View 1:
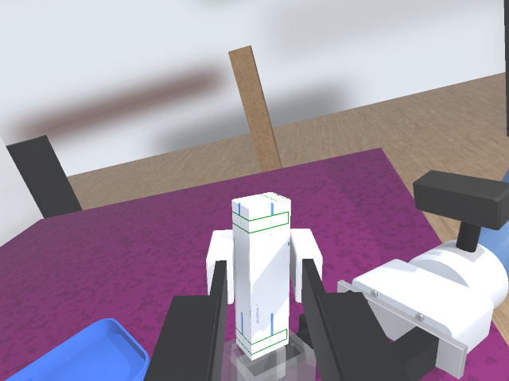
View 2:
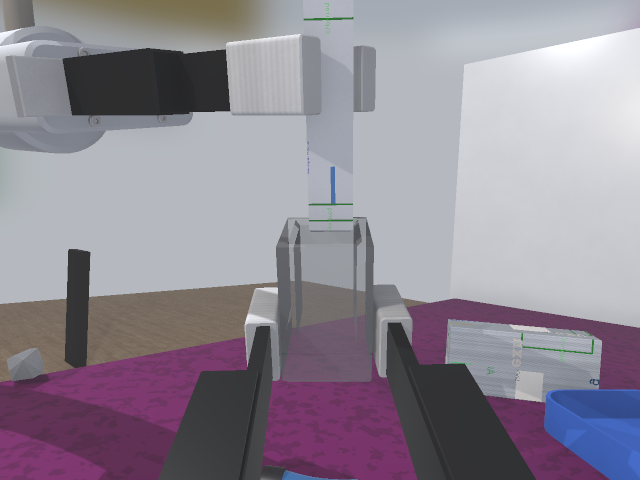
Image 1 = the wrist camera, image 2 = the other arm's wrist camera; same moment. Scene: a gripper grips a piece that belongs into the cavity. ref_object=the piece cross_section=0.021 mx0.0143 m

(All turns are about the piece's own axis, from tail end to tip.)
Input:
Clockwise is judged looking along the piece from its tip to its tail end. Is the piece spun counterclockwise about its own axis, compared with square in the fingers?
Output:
No

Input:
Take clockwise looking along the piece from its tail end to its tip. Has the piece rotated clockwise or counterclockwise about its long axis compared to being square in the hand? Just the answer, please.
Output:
Counterclockwise

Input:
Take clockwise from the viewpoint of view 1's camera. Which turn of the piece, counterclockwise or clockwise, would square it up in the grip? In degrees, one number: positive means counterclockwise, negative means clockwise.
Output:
-31
